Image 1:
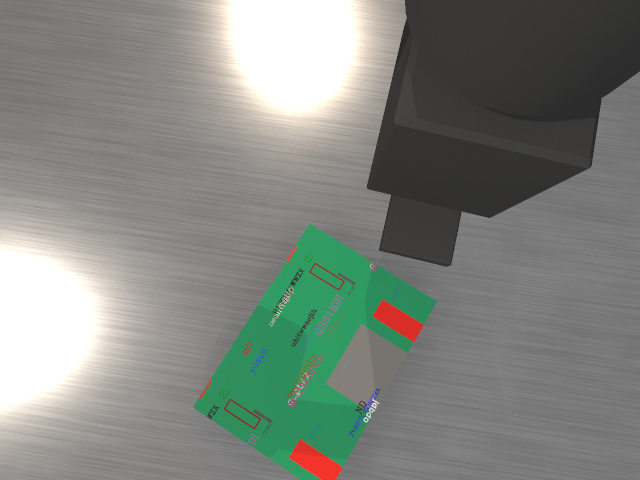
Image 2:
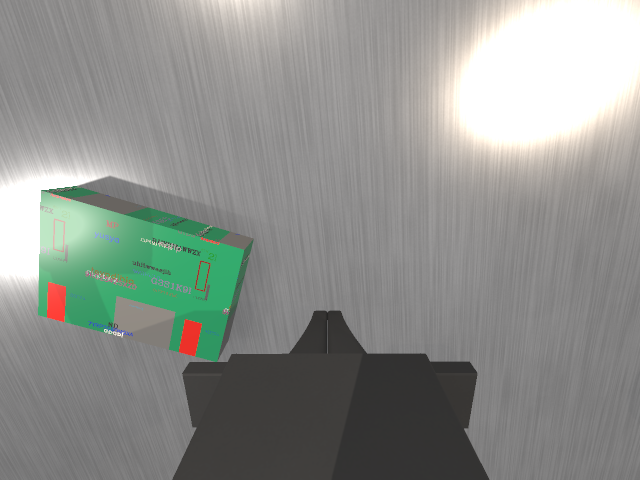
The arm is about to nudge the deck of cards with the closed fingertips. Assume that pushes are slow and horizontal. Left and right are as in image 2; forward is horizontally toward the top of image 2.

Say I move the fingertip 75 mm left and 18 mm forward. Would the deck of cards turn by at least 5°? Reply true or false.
false

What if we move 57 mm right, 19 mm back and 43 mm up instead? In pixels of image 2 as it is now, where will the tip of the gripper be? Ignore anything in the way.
(483, 426)

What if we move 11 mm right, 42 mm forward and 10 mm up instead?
(355, 239)
